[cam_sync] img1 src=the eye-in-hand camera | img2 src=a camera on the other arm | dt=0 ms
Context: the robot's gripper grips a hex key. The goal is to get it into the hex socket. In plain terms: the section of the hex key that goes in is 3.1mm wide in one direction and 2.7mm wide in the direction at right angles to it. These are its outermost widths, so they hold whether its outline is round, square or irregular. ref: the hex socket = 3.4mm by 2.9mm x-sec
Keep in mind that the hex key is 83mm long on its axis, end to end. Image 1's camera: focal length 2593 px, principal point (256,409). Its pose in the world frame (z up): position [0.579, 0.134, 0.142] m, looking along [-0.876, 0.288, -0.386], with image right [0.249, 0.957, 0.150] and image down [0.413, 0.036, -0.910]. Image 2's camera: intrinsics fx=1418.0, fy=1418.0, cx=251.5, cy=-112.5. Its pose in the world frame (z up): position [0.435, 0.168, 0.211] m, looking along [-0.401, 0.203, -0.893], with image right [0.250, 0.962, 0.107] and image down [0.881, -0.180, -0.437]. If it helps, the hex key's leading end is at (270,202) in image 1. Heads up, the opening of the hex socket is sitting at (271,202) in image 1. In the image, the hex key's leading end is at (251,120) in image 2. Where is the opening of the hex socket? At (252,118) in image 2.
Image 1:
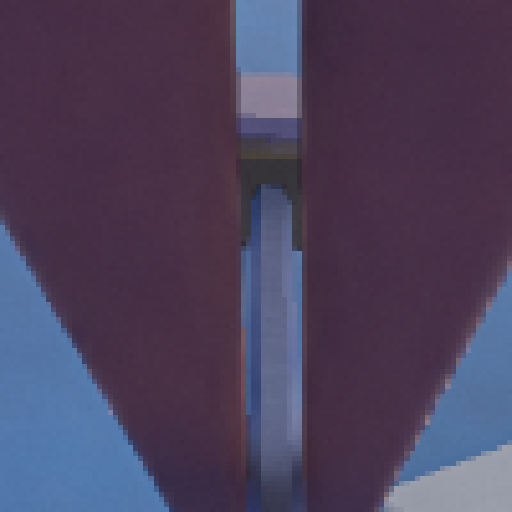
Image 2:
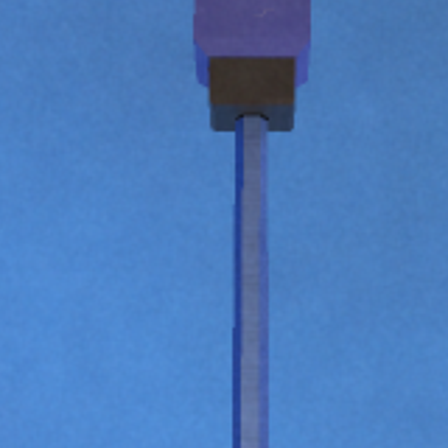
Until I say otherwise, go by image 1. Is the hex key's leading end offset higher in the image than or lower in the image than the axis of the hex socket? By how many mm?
0.1 mm higher
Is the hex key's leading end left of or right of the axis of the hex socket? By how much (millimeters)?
0.0 mm
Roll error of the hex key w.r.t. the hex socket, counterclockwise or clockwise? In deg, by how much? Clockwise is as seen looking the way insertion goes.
Unclear from this view: probably between 8° clockwise and 22° counterclockwise. A closer look or another angle would help.
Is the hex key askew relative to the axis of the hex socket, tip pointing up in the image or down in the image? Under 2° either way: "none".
none
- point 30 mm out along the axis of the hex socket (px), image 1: (275,315)
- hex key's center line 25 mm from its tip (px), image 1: (272,293)
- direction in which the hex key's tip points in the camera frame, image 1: [0.00, -0.32, 0.95]
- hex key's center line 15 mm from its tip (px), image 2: (250,277)
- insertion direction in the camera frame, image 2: [0.00, -0.86, 0.51]
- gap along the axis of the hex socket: 0.2 mm
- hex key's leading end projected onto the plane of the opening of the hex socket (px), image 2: (251,118)
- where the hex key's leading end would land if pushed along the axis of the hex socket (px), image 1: (270,201)
